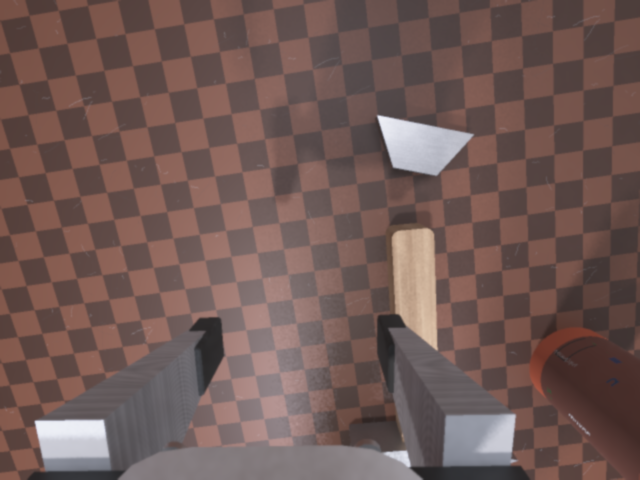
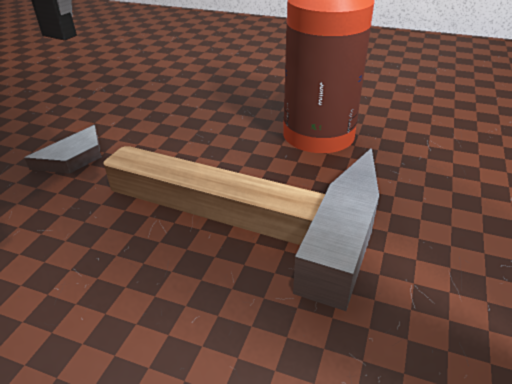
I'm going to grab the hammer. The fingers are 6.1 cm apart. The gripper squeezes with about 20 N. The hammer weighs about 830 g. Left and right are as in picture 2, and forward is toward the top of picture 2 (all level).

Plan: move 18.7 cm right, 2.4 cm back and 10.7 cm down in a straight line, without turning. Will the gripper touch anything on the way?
Yes.
